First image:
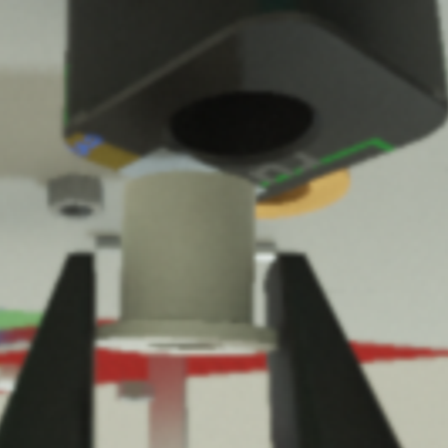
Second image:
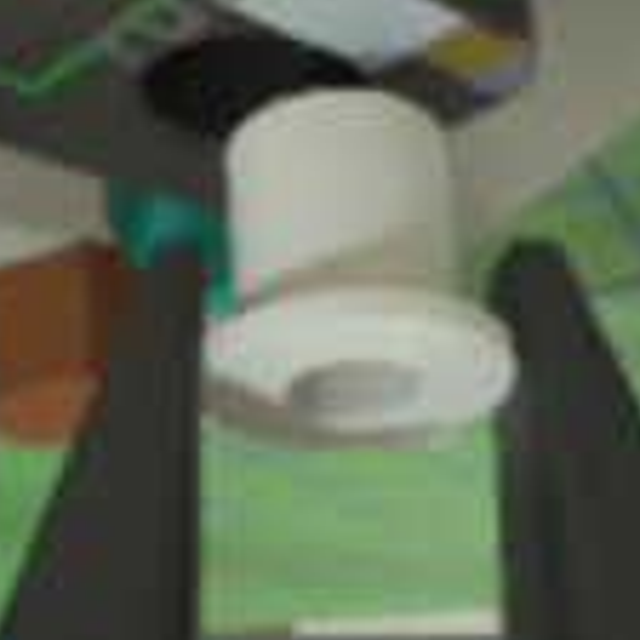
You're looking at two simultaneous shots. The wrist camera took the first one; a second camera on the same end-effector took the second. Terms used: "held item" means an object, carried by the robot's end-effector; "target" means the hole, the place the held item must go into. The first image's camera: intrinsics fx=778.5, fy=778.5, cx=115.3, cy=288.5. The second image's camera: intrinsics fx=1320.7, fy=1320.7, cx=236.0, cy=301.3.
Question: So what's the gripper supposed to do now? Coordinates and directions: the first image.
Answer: Tilt the object's rear end 3° right and 7° closer to the camera, pivoting on its leading end. Move the object 6.9 mm right and 2.2 mm closer to the camera. Then push it straight in.

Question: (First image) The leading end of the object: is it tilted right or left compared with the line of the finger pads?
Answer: Right
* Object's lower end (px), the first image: (188, 190)
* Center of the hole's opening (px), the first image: (241, 132)
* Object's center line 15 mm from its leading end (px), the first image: (186, 304)
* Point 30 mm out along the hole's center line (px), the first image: (250, 360)
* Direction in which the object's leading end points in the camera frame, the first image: [0.03, -0.99, 0.15]
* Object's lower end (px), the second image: (334, 156)
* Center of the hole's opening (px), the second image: (250, 100)
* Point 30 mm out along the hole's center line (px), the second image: (255, 449)
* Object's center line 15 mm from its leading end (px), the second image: (348, 323)
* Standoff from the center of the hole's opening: 6.8 mm
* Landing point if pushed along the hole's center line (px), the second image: (331, 81)
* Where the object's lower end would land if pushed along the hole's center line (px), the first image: (187, 143)
